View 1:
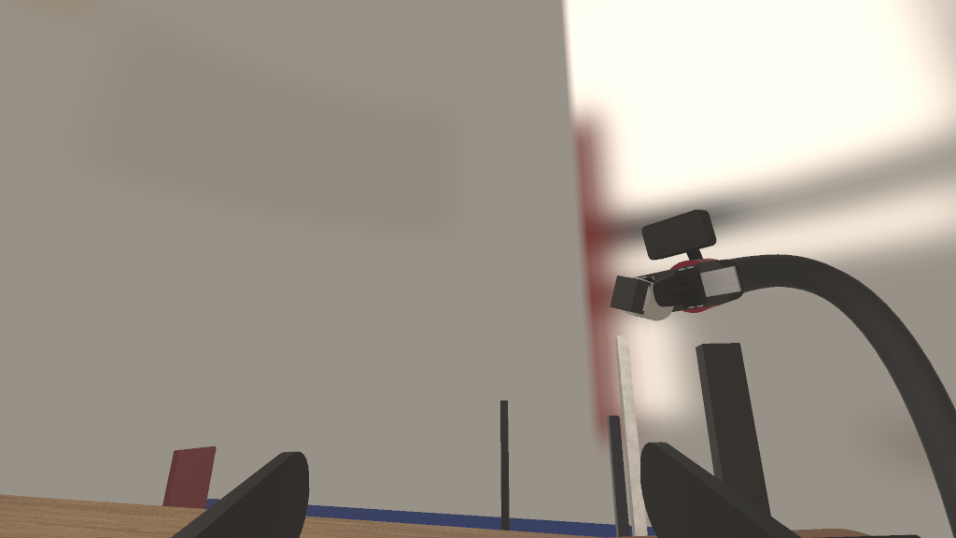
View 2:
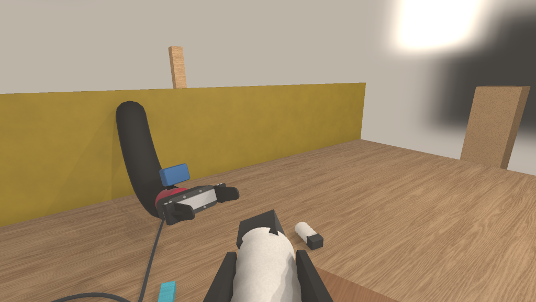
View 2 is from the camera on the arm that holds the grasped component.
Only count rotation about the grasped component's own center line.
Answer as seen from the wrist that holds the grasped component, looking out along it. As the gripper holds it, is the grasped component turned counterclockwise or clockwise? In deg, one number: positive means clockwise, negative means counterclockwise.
-21
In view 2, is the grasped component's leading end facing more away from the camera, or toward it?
away
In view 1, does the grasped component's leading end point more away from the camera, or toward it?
toward
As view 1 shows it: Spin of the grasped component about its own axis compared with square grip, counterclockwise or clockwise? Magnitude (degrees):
clockwise, 21°
